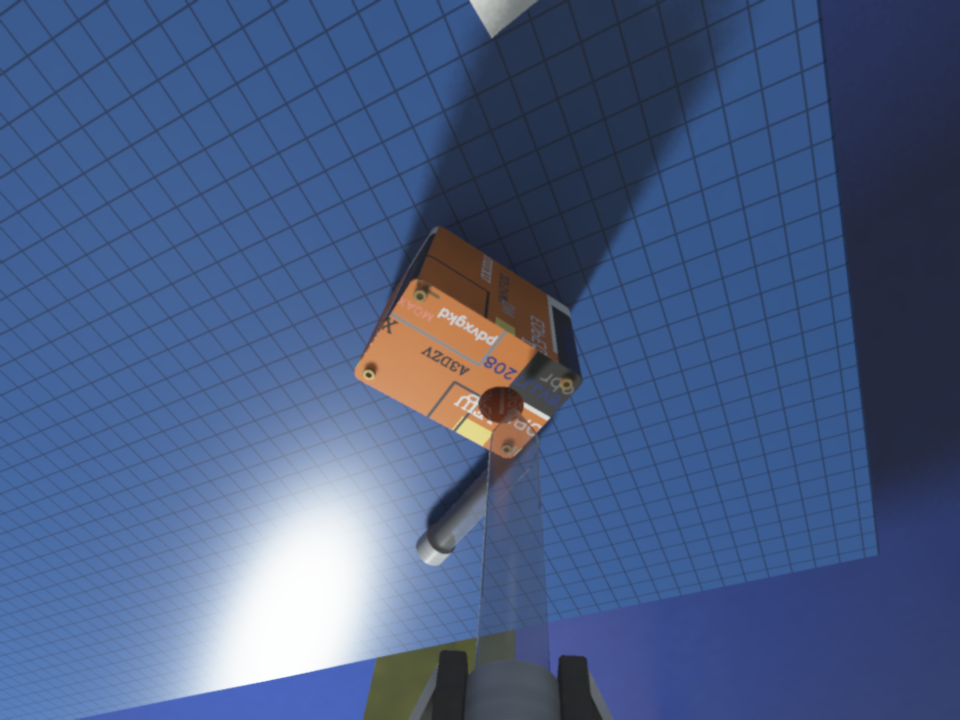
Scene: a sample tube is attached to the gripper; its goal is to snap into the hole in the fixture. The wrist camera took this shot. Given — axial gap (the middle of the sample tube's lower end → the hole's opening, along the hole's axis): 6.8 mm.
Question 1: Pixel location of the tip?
(514, 413)
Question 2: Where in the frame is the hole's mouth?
(501, 405)
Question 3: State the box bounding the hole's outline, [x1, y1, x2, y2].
[478, 386, 524, 423]
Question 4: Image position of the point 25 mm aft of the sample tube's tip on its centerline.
(513, 458)
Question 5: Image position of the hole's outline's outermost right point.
(524, 405)
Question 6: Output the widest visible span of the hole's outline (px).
46
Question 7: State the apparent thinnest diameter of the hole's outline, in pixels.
37
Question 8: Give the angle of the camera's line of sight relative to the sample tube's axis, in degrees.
37
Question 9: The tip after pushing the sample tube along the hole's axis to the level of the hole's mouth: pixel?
(514, 402)
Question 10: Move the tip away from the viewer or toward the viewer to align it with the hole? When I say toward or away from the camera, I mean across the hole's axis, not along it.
Away
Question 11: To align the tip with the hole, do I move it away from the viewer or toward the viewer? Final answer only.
Away
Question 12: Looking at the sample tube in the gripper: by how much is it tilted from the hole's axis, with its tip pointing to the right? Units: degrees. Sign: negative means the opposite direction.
0
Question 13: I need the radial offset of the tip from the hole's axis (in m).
0.0053
